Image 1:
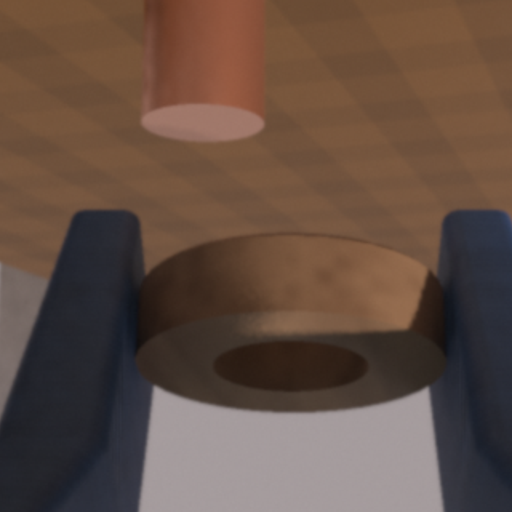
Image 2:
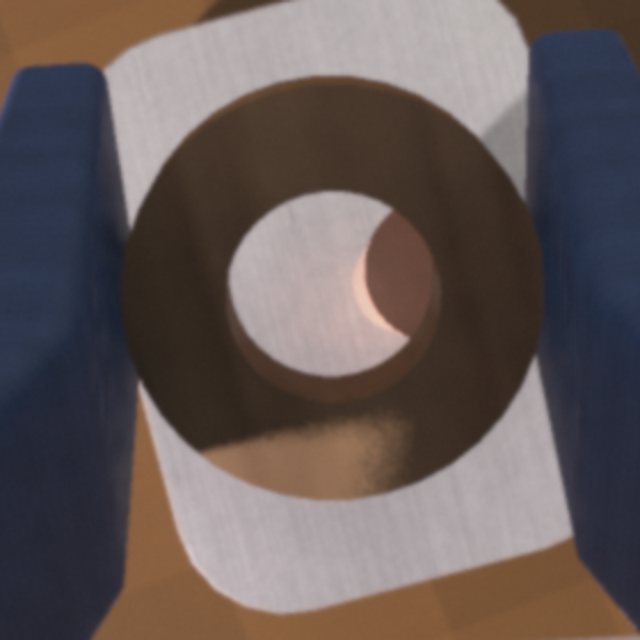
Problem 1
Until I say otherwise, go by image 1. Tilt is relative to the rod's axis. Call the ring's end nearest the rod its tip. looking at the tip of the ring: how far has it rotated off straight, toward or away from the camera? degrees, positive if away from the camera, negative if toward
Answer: +12°
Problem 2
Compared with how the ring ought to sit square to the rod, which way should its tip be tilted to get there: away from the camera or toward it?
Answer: Toward it
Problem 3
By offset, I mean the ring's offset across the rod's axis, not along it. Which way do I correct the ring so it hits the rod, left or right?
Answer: left
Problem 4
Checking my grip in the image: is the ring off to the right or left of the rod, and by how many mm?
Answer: Right, 6.4 mm
